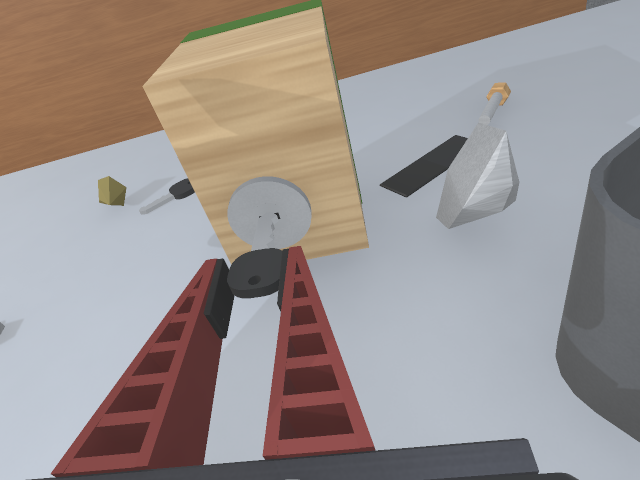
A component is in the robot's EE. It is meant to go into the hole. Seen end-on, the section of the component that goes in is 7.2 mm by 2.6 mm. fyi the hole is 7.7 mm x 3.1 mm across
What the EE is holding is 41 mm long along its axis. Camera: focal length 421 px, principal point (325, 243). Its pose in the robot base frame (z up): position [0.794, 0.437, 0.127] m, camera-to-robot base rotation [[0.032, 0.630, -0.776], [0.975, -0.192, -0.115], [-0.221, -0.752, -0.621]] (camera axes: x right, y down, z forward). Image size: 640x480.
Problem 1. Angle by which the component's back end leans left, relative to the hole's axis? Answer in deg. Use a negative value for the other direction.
2
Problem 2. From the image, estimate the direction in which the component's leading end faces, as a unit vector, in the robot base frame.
[-1.00, 0.03, -0.03]
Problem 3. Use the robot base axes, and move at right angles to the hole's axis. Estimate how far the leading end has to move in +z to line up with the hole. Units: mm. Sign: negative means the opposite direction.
-2.8
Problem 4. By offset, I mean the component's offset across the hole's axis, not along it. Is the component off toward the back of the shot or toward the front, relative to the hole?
Toward the front
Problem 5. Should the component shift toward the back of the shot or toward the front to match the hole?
Toward the back
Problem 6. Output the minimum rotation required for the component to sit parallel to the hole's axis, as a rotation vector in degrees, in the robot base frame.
[0, 2, 2]
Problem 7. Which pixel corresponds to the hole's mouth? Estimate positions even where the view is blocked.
(269, 217)
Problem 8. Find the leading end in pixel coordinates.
(270, 215)
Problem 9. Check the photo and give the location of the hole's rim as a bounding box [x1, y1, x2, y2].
[258, 212, 280, 222]
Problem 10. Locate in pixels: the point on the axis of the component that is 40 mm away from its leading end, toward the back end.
(255, 290)
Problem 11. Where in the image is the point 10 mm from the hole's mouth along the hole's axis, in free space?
(267, 233)
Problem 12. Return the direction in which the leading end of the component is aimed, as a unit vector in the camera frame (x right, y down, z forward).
[0.01, -0.61, 0.79]
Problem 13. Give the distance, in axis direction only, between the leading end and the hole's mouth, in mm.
2.7 mm
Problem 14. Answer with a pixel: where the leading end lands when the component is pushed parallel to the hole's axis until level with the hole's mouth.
(270, 210)
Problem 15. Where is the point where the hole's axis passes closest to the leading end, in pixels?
(269, 221)
